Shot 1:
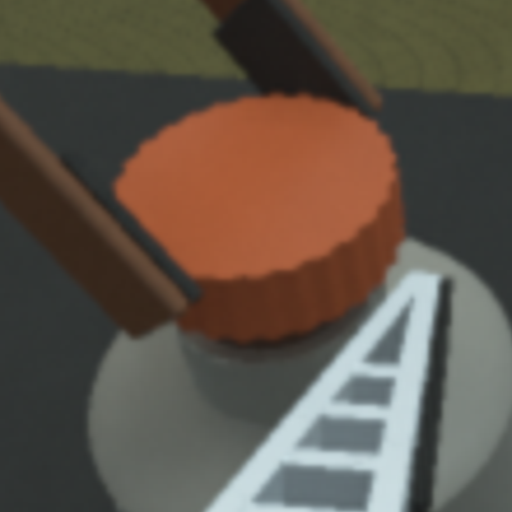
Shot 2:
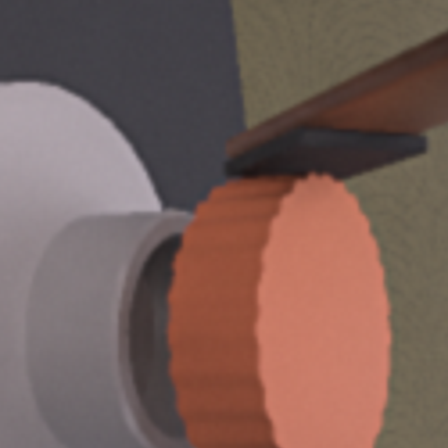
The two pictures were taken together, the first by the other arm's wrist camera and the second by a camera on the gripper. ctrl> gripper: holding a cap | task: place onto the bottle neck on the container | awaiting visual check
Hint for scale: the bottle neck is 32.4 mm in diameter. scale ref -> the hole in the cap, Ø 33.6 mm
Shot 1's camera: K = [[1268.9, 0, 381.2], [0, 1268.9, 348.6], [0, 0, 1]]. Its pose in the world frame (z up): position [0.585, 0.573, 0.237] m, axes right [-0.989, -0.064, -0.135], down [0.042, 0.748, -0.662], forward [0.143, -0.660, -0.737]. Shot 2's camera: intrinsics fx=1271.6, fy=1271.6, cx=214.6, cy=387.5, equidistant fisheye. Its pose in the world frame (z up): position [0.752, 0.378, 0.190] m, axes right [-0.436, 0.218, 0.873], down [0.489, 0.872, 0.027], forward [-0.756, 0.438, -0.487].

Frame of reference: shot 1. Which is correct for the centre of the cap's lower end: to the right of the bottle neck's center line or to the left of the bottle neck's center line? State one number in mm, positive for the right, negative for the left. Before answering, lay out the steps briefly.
Leading end at (267,241), bottle neck at (273,283)
Gap along the axis ≈ 8.8 mm
Pushed straight on, it lands at (279,285)
Its miss has a component of 5.1 px to the right
Scale that way ≈ 6.78 px/mm
Offset = 5.1 / 6.78 = 0.8 mm
Answer: 0.8
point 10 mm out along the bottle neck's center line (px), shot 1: (259,233)
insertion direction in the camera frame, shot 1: [0.14, 0.66, 0.74]
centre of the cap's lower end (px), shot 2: (249,336)
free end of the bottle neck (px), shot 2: (184,336)
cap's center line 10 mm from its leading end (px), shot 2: (321,334)
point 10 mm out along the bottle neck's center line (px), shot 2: (253,336)
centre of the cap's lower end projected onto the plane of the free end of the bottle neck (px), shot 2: (188,336)
